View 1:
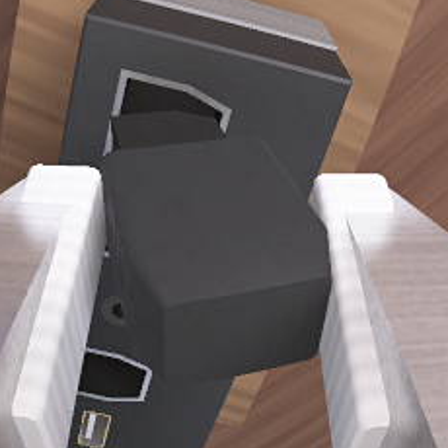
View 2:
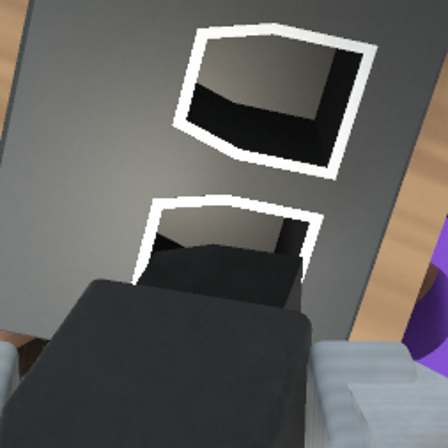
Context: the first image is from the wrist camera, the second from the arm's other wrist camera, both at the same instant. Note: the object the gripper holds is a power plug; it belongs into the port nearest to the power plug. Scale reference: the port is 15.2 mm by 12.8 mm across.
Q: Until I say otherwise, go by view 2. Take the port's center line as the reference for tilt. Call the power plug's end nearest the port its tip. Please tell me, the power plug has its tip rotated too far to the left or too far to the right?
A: Too far to the right.
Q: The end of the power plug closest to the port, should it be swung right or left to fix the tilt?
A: It should be swung left.
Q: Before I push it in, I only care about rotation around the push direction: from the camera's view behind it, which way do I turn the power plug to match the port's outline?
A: Clockwise
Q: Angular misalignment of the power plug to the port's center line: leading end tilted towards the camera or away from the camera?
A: Away
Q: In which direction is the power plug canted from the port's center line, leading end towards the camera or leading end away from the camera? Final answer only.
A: Away
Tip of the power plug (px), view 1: [163, 149]
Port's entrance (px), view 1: [167, 127]
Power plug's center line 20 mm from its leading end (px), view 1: [200, 233]
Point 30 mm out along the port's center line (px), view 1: [148, 241]
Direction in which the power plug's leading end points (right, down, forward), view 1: [-0.28, -0.44, 0.85]
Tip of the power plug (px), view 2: [227, 300]
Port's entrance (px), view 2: [223, 259]
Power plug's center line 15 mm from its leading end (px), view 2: [186, 388]
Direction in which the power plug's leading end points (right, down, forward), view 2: [0.29, -0.29, 0.91]
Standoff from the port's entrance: 7.5 mm
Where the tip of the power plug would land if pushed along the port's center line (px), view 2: [223, 259]
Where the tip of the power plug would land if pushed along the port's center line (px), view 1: [167, 127]
